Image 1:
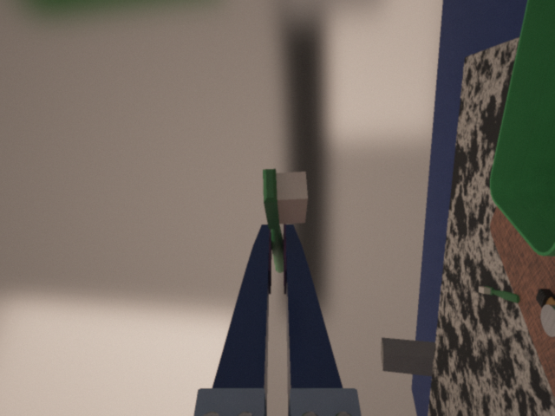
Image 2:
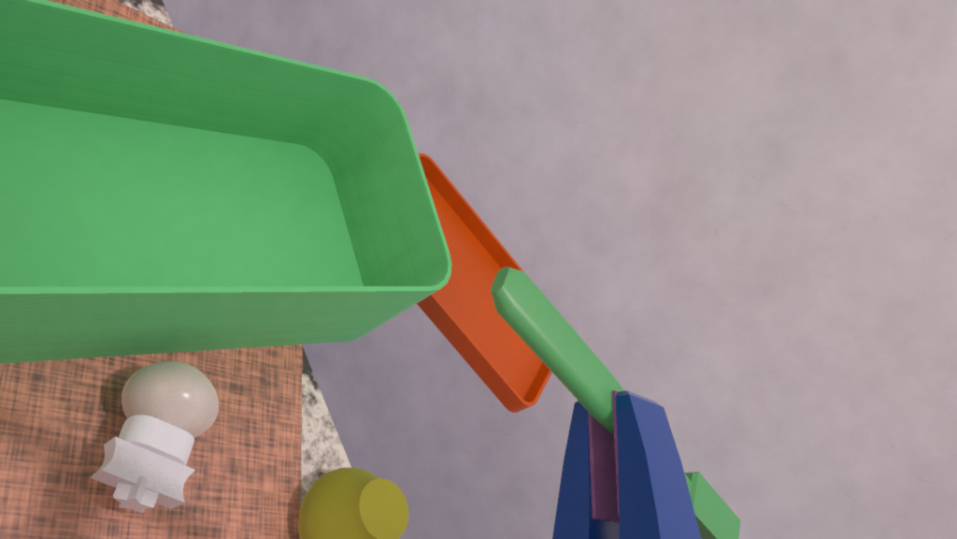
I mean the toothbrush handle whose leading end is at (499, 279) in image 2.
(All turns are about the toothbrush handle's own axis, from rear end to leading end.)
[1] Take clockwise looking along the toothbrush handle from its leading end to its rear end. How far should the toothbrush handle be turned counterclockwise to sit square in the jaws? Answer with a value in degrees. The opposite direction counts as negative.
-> 2
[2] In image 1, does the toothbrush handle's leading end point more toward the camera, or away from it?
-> Away
